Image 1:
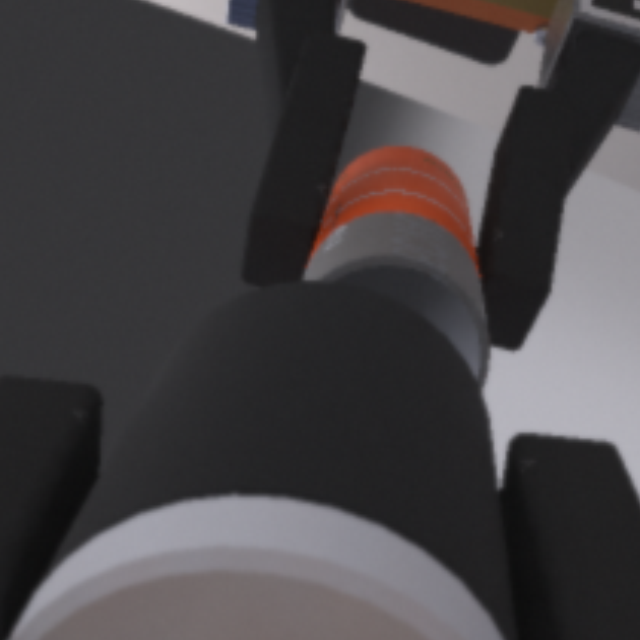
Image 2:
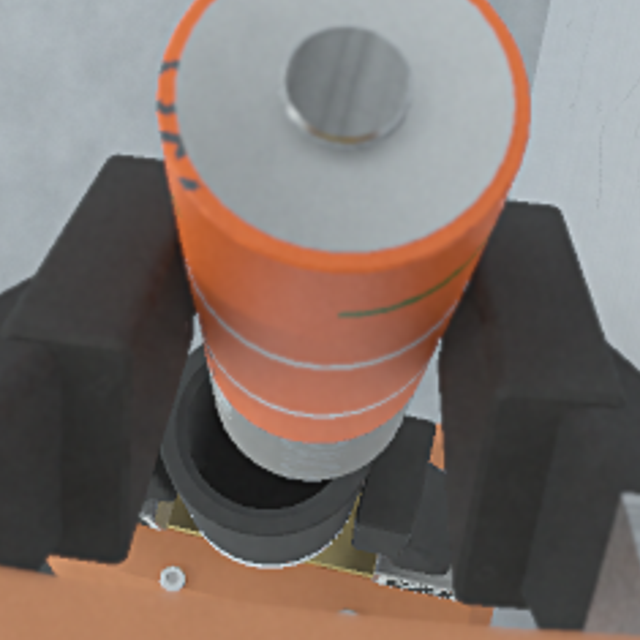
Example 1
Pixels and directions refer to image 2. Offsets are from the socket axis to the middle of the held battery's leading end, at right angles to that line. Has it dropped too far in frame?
Yes

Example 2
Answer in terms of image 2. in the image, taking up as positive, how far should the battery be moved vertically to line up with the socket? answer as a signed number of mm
+0.9 mm

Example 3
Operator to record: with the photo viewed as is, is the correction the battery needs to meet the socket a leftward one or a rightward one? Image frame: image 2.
Leftward

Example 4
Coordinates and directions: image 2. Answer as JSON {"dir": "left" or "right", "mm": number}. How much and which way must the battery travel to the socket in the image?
{"dir": "left", "mm": 5.0}

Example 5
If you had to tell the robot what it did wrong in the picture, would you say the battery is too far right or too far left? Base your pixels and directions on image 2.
I'd say it's too far right.
